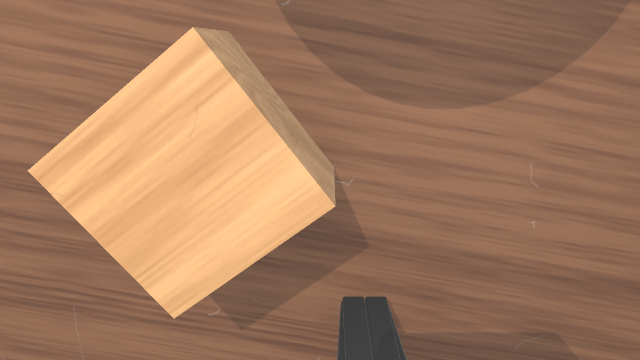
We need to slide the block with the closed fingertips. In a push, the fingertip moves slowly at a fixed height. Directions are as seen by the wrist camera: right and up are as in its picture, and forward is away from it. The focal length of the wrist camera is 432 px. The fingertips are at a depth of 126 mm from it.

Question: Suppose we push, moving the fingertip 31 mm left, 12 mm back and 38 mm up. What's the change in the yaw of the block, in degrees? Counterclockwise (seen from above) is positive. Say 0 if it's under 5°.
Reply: 0

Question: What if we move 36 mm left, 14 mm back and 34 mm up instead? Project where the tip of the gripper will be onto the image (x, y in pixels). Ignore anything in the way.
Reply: (232, 223)

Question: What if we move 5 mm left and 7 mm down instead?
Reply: (346, 356)
